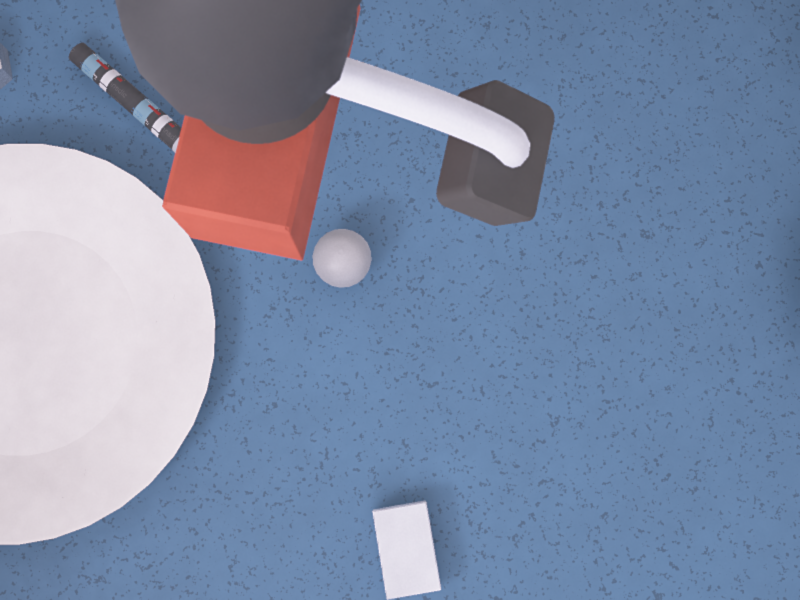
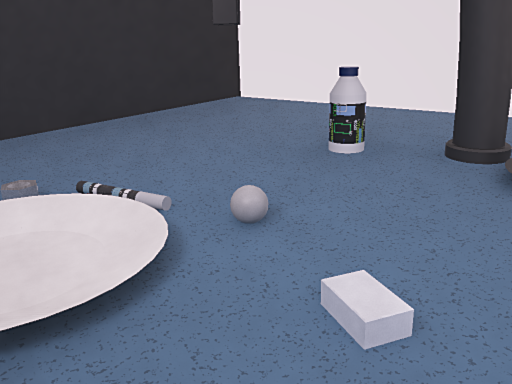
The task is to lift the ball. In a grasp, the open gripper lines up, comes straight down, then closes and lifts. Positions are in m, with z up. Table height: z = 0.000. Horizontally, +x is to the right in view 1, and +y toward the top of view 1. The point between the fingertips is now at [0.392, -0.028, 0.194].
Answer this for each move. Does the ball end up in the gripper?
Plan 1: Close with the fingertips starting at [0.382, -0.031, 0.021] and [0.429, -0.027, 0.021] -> Yes.
